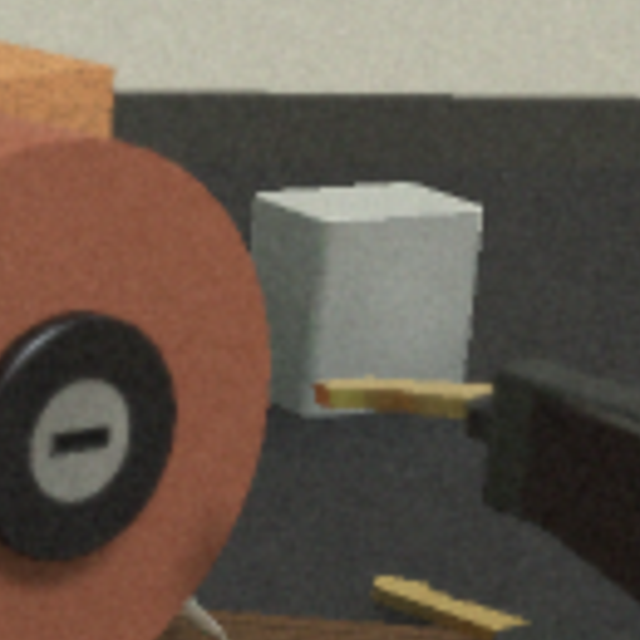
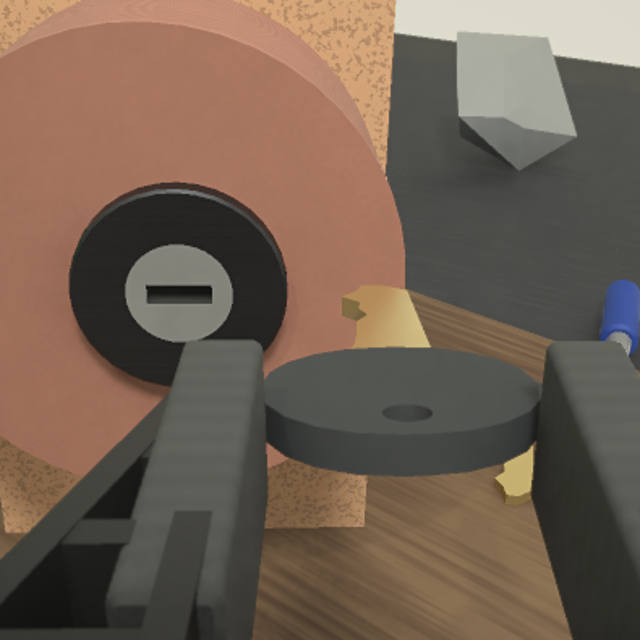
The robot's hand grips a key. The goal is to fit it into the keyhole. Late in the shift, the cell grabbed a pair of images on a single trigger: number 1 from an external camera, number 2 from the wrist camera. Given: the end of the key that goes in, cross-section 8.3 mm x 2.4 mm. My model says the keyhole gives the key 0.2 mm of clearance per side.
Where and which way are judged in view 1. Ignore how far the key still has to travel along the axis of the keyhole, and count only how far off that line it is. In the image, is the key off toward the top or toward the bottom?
Top

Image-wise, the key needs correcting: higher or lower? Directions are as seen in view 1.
Lower

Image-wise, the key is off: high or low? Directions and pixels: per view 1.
High

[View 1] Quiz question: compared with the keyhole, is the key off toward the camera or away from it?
Away from it

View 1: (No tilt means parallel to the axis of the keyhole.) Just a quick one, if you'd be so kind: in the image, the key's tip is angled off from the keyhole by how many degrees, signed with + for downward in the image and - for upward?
+8.5°

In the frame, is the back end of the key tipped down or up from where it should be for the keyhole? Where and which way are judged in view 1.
up

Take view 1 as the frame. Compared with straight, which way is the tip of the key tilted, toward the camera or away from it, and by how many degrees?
Away from the camera, 6.3°

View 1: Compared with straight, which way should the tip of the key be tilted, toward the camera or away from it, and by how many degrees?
Toward the camera, 6.3°

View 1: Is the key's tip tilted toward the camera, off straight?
No.
